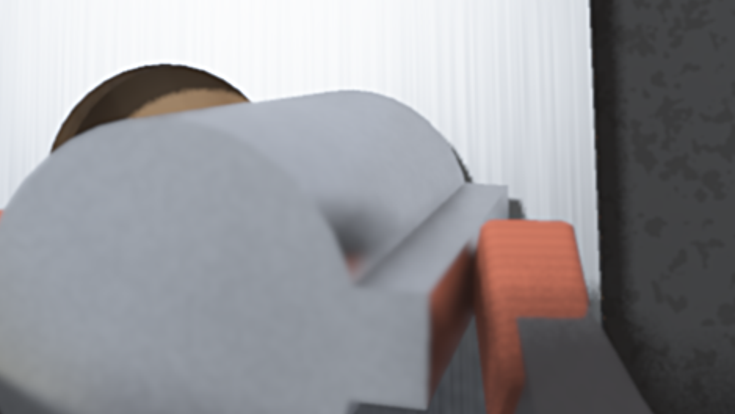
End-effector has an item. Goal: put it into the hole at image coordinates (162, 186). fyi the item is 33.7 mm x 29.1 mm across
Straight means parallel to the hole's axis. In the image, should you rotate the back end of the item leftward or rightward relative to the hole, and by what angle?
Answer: Rightward, 9°

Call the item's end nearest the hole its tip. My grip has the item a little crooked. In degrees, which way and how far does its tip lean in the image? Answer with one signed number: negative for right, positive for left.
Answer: -9°

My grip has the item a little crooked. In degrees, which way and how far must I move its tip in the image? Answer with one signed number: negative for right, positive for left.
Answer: 9°

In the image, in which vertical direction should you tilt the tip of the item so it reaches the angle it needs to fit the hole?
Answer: Down

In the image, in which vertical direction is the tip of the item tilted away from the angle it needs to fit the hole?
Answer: Up

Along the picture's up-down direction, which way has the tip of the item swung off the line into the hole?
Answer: Upward

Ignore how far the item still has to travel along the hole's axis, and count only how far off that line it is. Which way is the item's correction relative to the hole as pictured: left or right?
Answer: Left

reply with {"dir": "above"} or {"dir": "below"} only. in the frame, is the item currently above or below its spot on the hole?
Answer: {"dir": "below"}

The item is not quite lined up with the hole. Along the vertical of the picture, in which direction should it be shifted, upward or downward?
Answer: Upward

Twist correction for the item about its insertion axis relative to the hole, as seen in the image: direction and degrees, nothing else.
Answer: counterclockwise 3°
